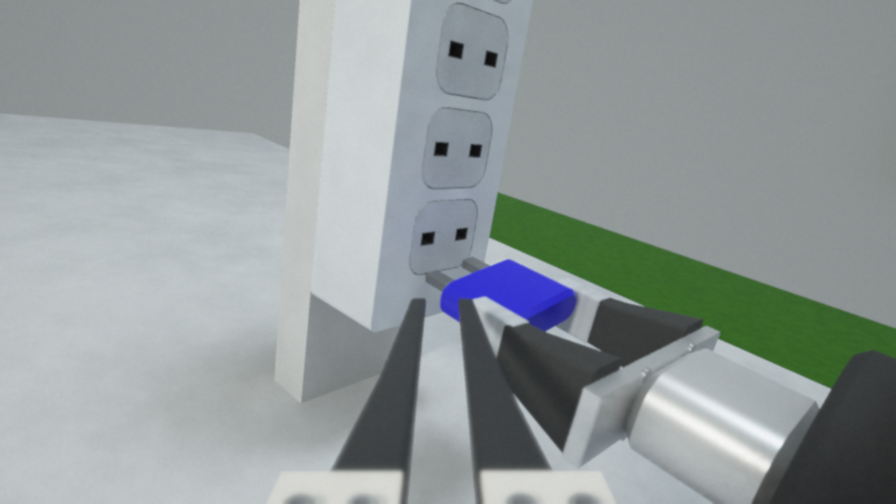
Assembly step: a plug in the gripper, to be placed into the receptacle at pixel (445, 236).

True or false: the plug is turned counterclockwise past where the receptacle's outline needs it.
True

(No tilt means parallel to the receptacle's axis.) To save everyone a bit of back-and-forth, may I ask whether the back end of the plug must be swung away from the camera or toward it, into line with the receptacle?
Away

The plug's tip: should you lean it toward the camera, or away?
toward

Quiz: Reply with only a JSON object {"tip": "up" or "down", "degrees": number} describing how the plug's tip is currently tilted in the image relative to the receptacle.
{"tip": "up", "degrees": 4}

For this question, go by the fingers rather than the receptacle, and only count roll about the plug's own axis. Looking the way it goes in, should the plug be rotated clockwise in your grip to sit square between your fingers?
Yes

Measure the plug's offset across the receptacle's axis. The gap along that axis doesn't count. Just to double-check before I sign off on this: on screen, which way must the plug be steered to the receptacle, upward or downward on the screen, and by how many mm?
Upward, 12.5 mm

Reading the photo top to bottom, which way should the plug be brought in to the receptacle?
Toward the top

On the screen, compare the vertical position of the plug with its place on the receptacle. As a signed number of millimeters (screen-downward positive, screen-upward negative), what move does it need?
-12.5 mm

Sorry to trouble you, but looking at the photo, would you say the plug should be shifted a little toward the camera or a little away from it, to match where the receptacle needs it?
toward
